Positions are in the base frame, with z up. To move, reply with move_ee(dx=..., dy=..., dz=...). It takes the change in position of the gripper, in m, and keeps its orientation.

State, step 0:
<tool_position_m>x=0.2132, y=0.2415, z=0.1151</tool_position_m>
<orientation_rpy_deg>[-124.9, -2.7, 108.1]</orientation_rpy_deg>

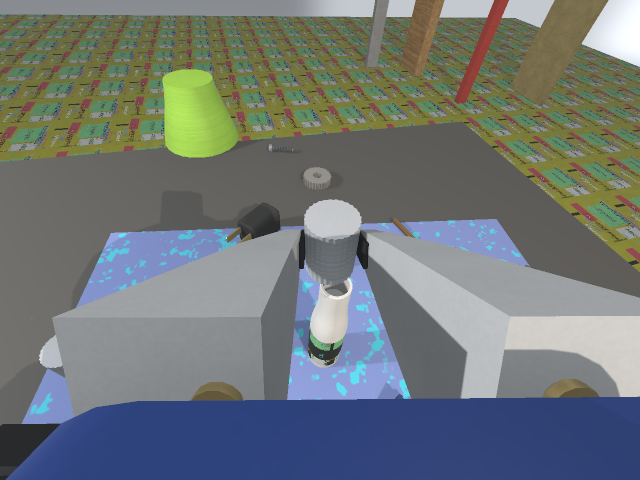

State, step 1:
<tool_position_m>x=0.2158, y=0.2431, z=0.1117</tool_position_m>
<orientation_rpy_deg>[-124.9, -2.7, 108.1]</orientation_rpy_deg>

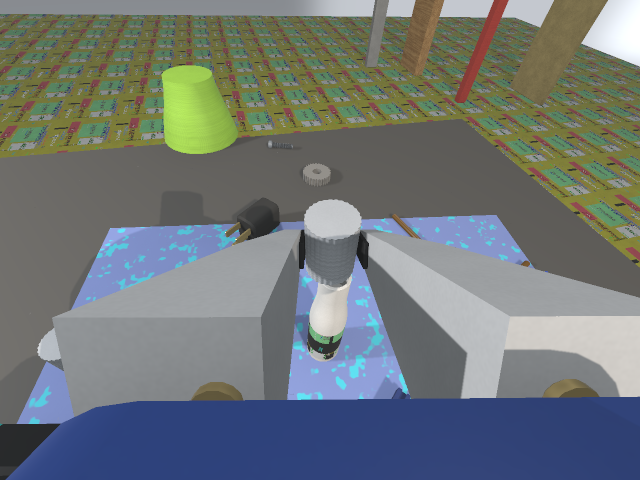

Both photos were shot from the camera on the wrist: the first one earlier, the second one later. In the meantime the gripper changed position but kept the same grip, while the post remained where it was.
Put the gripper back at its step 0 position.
move_ee(dx=-0.0026, dy=-0.0016, dz=0.0034)
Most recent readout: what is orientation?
[-124.9, -2.7, 108.1]
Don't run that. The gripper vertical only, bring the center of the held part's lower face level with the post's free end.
move_ee(dx=0.0000, dy=0.0000, dz=-0.0094)
